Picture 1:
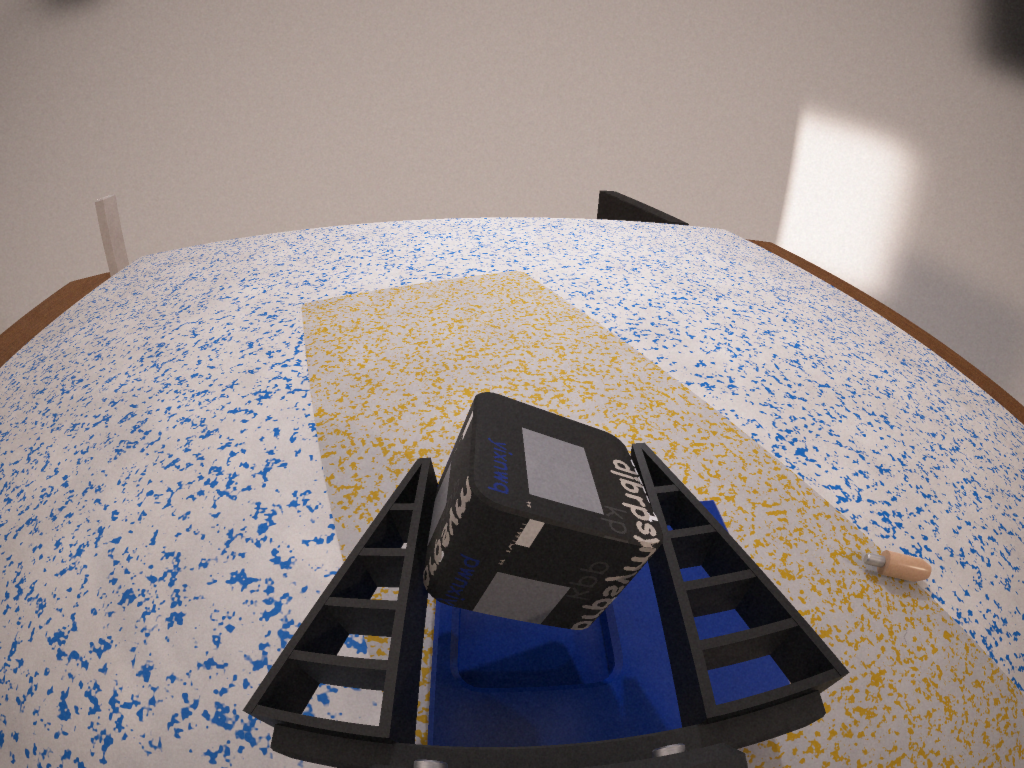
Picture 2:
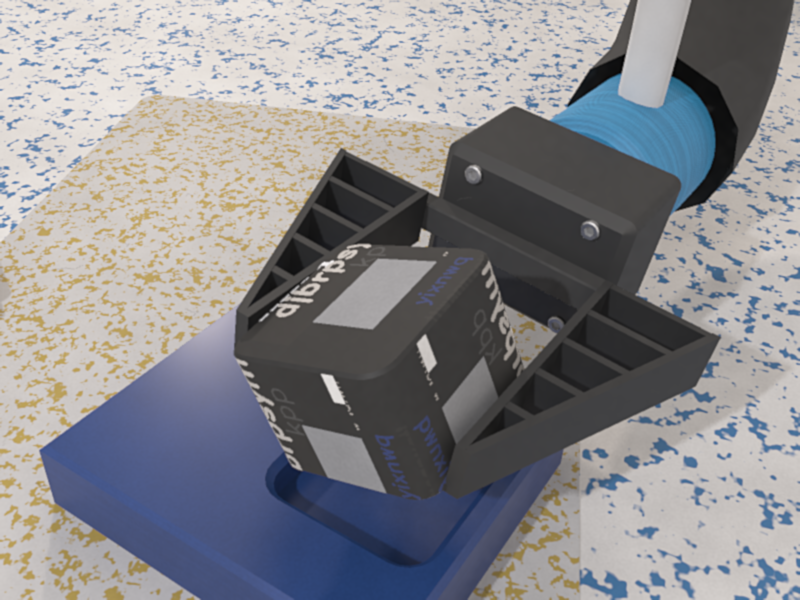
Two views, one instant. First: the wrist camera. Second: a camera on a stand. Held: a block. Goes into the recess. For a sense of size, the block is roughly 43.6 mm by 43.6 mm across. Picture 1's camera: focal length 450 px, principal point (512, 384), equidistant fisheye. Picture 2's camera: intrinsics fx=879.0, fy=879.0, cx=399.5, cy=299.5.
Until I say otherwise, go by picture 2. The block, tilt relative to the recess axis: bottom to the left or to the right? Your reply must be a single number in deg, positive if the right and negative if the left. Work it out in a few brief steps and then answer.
Bottom at (407, 417)
30 mm back along its center line: (362, 309)
If it were straight, that would be at (414, 311)
The difference has a component of 52.3 px to the left
At about 4.86 px/mm, that's 52.3 / 4.86 = 10.8 mm
Its top leans asin(10.8 / 30) = 21° that way, so its bottom points to the right
So: 21

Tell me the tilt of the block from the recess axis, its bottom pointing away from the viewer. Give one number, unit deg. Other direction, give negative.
-6

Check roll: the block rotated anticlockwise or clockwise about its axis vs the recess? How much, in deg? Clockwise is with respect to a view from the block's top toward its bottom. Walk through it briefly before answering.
Across its bottom, its midline runs from (353, 483) to (455, 359)
Matched to the recess, that would run from (355, 483) to (453, 359)
So it's rolled about 1° clockwise
So: 1° clockwise

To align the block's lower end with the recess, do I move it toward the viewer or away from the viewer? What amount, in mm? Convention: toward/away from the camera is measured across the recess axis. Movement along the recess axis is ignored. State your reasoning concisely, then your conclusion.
Picture 2: bottom at (407, 417), recess at (388, 465)
Picture 1: bottom at (509, 552), recess at (534, 616)
Let g be the gap along the axis, d the offset away from picture 2's camera, and s the offset to the right in picture 2
s ≈ 3.9 mm
In picture 2 it looks 10.7 mm out along the axis: 0.68 g + 0.74 d - 0.01 s = 10.7
In picture 1 it looks 15.4 mm out along the axis: 0.47 g - 0.64 d - 0.61 s = 15.4
Solving: g = 25.6 mm, d = -9.0 mm
So: 9.0 mm away
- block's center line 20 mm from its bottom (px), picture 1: (542, 499)
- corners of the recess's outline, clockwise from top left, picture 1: (461, 556), (596, 554), (620, 677), (456, 685)
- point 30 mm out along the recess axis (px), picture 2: (392, 375)
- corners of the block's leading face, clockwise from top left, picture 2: (388, 350), (532, 370), (433, 505), (284, 464)
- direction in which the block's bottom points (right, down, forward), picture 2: [0.32, 0.82, 0.48]
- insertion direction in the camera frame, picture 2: [-0.04, 0.80, 0.60]
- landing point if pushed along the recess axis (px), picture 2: (403, 494)
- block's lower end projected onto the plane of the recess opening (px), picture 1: (506, 600)

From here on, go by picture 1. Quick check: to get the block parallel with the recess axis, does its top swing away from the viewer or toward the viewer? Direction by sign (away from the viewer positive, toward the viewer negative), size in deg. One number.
-10
